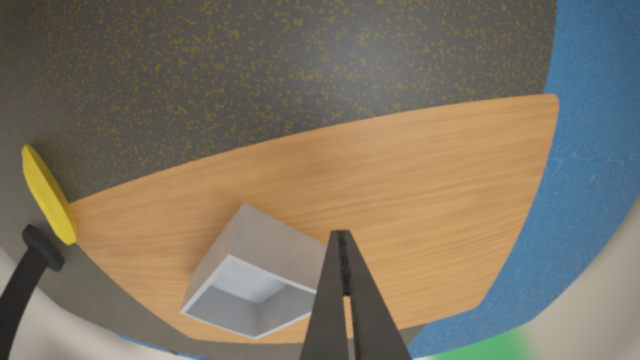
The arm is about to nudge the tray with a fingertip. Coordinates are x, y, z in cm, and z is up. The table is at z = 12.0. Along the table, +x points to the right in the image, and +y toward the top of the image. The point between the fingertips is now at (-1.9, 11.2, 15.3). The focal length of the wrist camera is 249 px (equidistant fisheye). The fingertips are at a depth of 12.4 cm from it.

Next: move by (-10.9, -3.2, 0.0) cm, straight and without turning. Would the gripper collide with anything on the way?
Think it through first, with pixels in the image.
Path of the gripper's tip: (339, 232) to (172, 261)
Height above the table: 3.3 cm to 3.3 cm
After 4.4 cm, a finger hits the tray at (249, 263).
Answer: Yes.
